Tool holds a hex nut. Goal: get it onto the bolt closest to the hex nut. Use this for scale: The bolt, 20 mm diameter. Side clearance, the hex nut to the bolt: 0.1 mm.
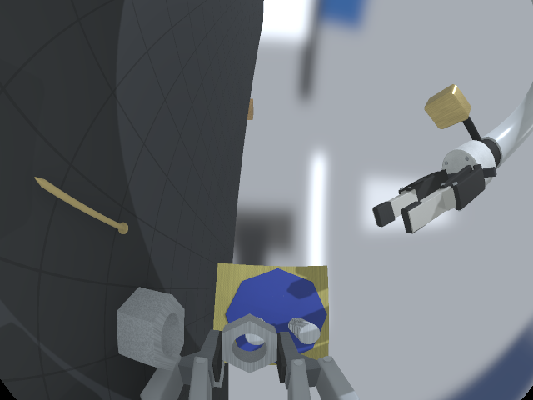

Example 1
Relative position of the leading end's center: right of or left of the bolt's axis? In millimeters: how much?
Left, 3.9 mm
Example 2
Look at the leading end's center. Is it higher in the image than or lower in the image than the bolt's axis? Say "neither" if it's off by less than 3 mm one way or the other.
Higher
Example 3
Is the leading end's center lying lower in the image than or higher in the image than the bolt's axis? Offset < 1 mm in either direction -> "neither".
Higher
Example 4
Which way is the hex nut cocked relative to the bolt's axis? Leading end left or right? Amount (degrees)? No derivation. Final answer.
Left, 2.5 degrees
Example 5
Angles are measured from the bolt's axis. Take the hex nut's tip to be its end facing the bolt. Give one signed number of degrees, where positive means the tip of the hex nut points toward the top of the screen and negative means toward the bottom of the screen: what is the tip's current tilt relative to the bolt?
10.3
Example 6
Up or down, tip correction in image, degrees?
Down 10.3°
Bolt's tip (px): [256, 335]
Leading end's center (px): [249, 338]
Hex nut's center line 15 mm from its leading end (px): [249, 347]
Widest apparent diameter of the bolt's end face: 21 px
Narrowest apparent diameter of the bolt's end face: 19 px
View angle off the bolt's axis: 11.1 degrees
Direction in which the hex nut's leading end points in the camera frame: [-0.09, 0.34, 0.94]
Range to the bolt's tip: 18.9 cm
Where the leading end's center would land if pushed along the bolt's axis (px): [251, 328]
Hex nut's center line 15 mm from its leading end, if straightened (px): [248, 343]
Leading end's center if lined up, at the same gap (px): [255, 346]
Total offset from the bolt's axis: 6.9 mm
